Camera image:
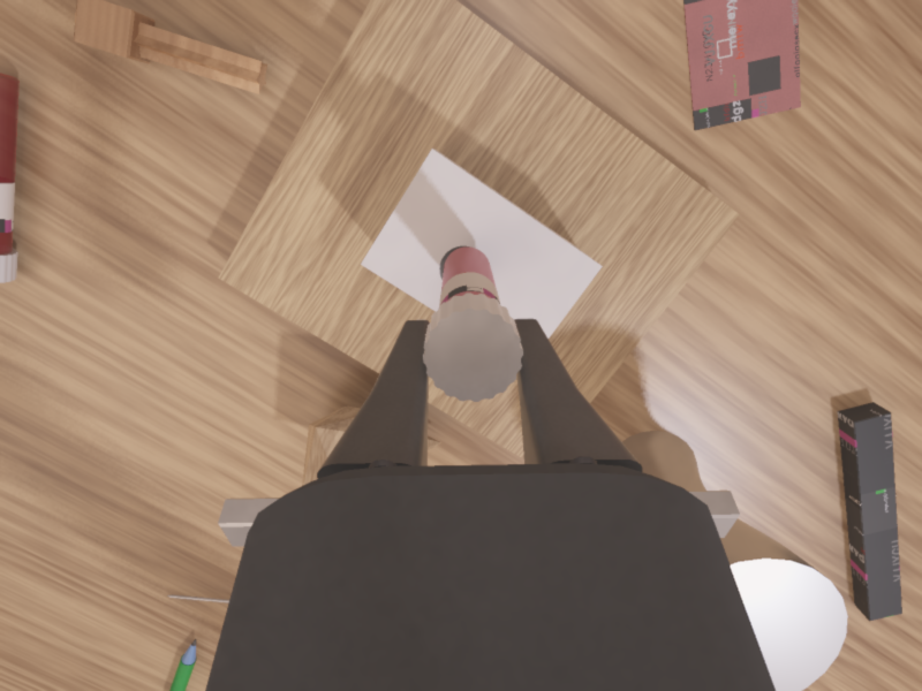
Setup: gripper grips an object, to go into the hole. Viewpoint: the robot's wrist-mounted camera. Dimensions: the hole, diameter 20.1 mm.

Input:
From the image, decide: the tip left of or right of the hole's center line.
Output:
right

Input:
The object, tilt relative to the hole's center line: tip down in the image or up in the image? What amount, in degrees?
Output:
0 deg

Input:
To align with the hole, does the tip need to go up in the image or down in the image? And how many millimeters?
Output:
down, 1.9 mm
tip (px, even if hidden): (467, 269)
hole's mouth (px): (463, 269)
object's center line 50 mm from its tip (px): (469, 301)
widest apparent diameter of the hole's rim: 47 px
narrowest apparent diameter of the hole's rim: 46 px
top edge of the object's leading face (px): (467, 248)
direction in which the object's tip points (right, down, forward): [0.00, -0.31, 0.95]

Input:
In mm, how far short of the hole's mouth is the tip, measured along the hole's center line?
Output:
Unclear when looking along the axis: roughly 0 to 20 mm. A side view would settle it.
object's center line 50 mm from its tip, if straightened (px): (471, 300)
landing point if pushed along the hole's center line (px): (466, 265)
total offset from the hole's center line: 2.4 mm
